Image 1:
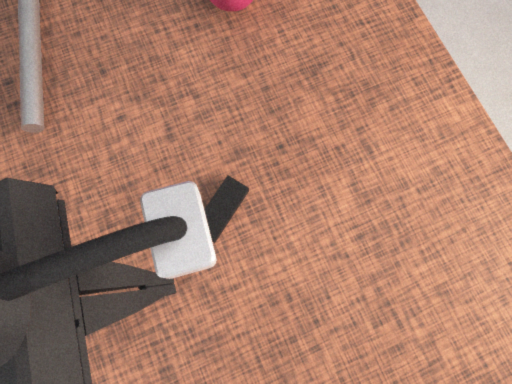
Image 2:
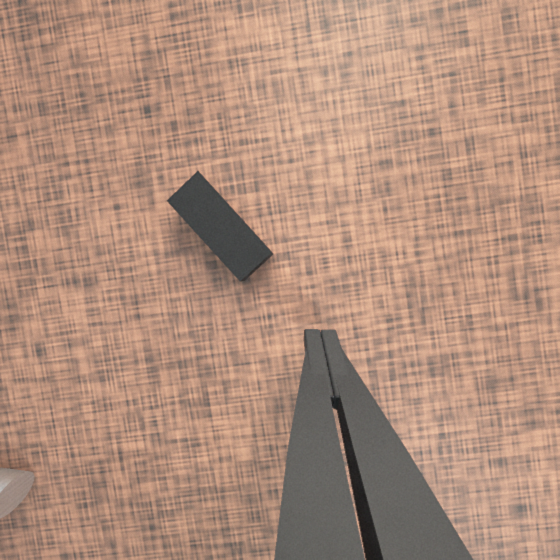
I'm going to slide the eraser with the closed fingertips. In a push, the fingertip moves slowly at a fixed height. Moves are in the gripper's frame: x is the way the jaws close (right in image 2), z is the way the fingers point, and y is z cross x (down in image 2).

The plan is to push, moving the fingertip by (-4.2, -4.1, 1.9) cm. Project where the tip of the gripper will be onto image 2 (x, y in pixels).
(243, 252)

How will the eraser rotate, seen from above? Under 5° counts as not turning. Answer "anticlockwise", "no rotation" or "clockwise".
no rotation
